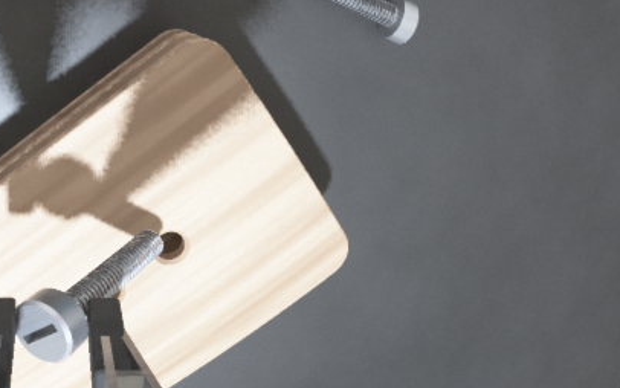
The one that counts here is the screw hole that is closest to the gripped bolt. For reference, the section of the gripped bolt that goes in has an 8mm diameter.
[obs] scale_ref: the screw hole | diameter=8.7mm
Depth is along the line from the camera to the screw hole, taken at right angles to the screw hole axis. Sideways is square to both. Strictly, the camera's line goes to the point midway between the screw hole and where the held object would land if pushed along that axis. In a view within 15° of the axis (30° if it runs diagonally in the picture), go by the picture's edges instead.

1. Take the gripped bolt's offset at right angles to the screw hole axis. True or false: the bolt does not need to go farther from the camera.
False
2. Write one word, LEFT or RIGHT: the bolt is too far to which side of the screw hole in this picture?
LEFT
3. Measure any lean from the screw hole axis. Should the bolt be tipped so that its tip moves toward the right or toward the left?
Its tip should move toward the left.
